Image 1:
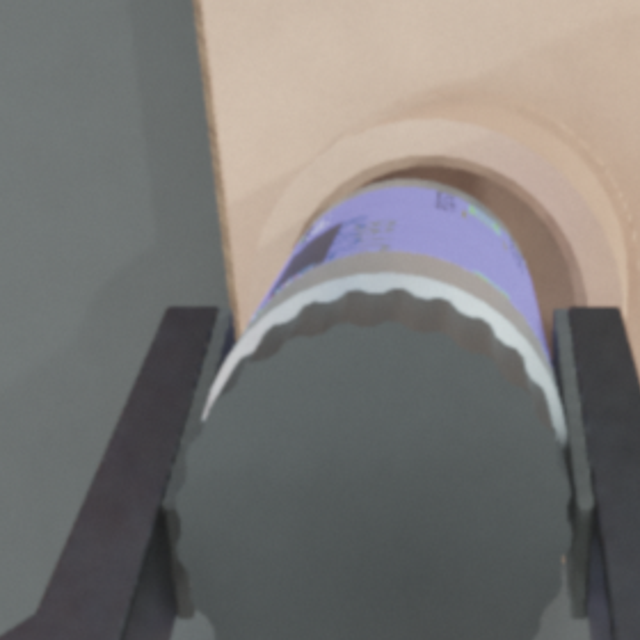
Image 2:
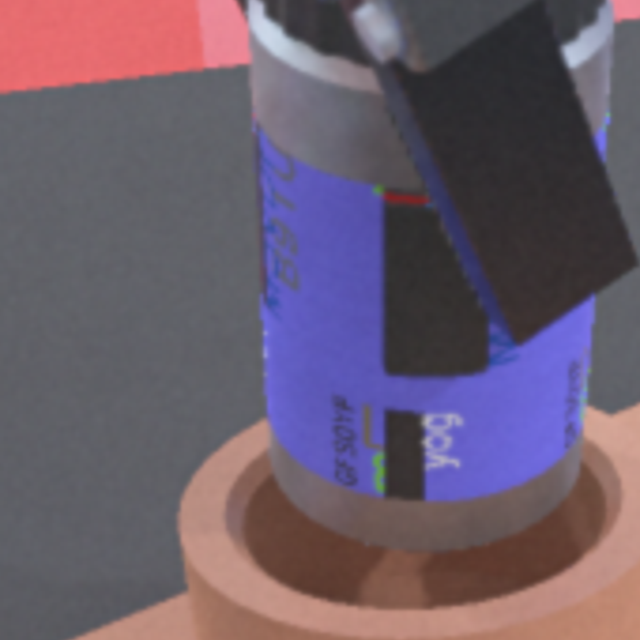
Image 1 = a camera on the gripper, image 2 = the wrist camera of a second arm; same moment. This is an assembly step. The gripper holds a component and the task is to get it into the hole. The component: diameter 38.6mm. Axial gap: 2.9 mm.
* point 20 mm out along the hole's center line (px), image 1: (406, 348)
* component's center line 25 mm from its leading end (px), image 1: (400, 350)

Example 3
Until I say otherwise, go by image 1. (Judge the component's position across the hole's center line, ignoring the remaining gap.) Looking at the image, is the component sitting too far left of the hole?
Yes

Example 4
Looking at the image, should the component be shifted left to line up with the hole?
No

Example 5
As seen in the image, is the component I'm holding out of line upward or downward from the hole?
upward

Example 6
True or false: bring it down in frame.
True
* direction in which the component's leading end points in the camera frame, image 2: [-0.02, 0.75, 0.66]
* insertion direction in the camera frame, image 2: [0.05, 0.84, 0.55]

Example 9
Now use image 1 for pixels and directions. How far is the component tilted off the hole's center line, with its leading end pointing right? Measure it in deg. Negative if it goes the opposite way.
-9

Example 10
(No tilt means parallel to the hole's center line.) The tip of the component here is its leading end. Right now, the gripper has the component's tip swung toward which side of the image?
Left
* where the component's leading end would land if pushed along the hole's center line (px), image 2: (427, 480)
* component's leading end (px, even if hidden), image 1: (408, 300)
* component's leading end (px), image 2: (425, 460)
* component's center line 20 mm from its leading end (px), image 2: (427, 328)
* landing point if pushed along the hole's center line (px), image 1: (411, 295)
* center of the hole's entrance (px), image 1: (431, 310)
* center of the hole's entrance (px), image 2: (423, 497)
